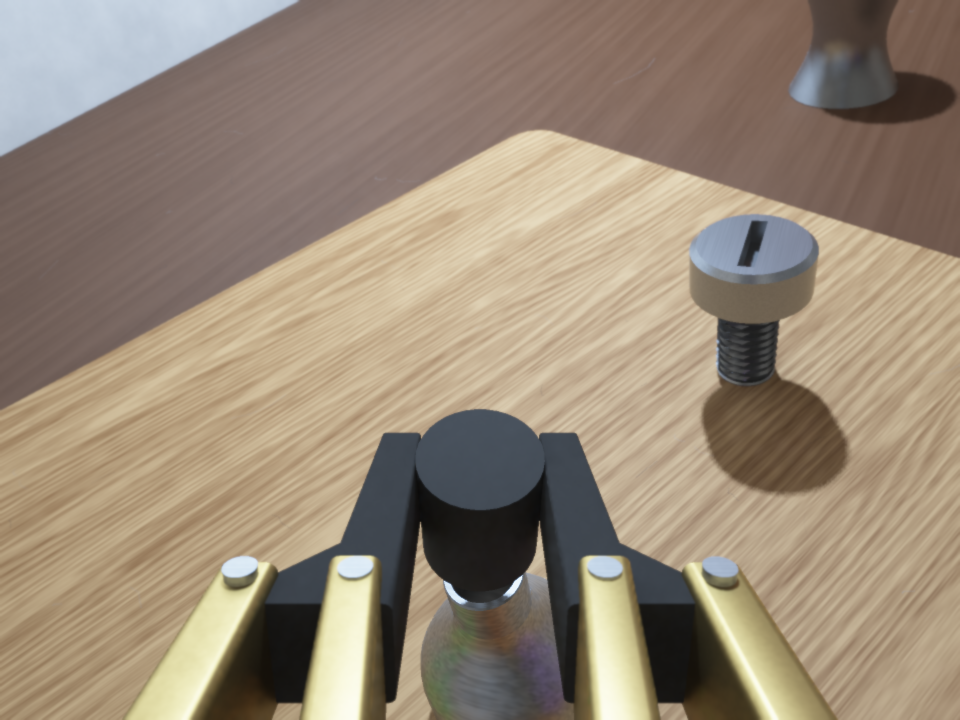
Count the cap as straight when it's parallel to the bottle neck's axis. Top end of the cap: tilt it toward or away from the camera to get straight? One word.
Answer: away
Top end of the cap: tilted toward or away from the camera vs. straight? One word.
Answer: toward
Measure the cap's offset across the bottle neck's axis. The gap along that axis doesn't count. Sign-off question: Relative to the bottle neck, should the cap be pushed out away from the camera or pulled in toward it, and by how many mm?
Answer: Out away from the camera, 2.8 mm
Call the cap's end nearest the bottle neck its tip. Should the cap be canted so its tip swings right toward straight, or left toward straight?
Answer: Right
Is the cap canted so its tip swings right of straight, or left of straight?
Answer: Left
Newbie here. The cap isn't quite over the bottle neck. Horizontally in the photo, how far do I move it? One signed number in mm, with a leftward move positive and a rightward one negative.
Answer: +1.2 mm
